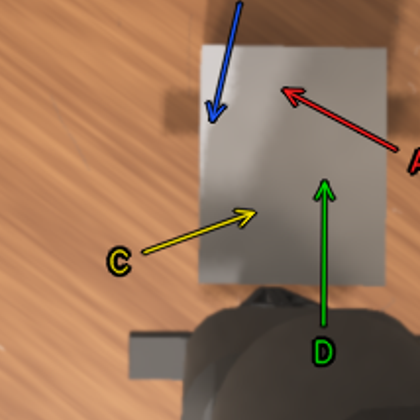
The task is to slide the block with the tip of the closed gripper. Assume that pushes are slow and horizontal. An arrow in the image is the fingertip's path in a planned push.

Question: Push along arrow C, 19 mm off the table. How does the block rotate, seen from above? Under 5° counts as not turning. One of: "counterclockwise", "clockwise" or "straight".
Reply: counterclockwise
